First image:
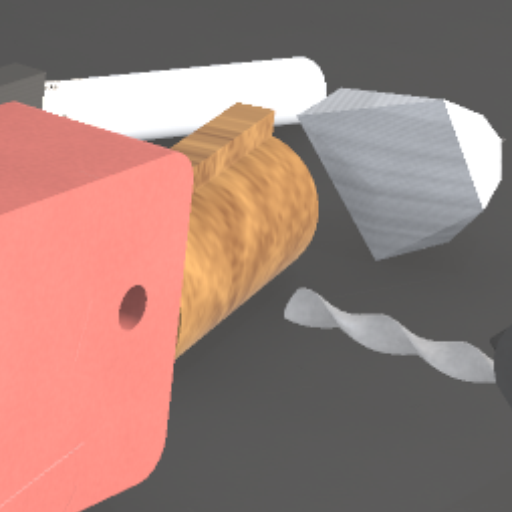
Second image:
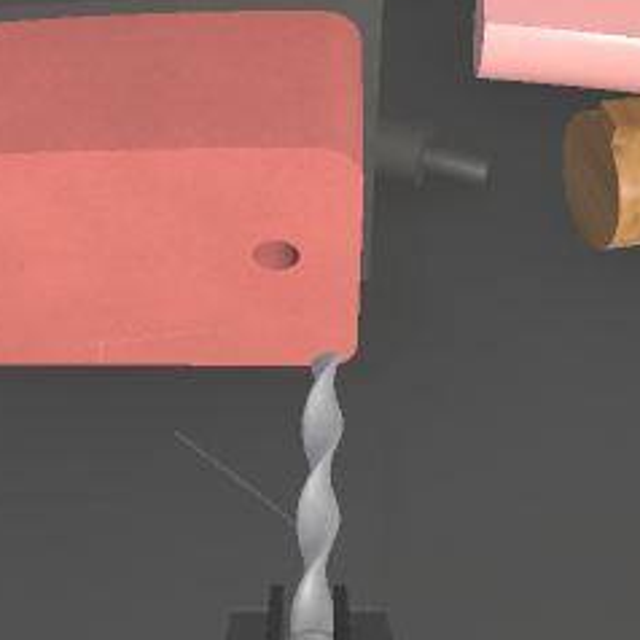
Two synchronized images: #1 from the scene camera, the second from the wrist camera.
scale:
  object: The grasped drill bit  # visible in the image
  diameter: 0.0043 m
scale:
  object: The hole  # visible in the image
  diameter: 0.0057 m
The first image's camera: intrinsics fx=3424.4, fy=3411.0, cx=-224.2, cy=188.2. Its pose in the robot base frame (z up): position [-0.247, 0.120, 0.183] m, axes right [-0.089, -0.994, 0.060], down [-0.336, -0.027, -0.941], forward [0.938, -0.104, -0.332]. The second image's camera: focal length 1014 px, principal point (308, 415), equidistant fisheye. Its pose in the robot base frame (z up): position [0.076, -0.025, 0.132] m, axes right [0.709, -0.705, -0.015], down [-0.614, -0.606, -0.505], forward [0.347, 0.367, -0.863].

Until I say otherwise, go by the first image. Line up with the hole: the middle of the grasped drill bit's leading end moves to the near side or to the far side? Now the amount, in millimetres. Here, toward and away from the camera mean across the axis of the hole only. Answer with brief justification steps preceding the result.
The first image: leading end at (293, 302), hole at (132, 307)
The second image: leading end at (326, 359), hole at (276, 255)
Let g be the gap along the axis, d the offset away from the first image's camera, and s the offset downward in the first image
s ≈ -6.7 mm
In the first image it looks 17.5 mm out along the axis: 0.86 g + 0.52 d = 17.5
In the second image it looks 6.0 mm across the axis (right is positive): 0.94 d - 0.34 s = 6.0
Solving: g = 18.0 mm, d = 4.0 mm
So: near side, 4.0 mm
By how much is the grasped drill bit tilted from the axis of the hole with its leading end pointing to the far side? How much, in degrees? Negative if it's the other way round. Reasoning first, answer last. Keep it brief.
If it were straight, the grasped drill bit would be seen about 61° from end-on
It's seen about 60° from end-on
Its back end leans 61 - 60 = 1° to the near side, so its leading end points to the far side
So: 1
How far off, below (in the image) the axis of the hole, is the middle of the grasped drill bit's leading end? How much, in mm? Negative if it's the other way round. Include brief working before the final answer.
Leading end at (293, 302), hole at (132, 307)
Gap along the axis ≈ 18.0 mm
Pushed straight in, it lands at (166, 260)
Its miss has a component of 55.3 px toward the top of the picture
Scale that way ≈ 8.31 px/mm
Offset = 55.3 / 8.31 = 6.7 mm
So: -6.7
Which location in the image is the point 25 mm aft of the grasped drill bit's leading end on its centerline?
(477, 365)
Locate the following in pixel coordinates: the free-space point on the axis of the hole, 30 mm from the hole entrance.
(346, 381)
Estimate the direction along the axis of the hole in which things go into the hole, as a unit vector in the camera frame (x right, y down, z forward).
[-0.75, -0.26, 0.61]
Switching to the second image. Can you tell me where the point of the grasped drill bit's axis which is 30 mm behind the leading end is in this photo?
(312, 625)
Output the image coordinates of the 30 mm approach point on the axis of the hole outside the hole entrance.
(264, 476)
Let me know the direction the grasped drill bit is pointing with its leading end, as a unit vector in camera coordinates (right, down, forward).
[0.05, -0.86, 0.51]
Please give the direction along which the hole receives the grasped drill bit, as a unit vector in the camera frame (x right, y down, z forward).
[0.02, -0.86, 0.50]
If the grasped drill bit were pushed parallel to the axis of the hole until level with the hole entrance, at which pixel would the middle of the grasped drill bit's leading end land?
(328, 232)
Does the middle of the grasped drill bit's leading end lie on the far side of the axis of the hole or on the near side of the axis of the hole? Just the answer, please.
near side
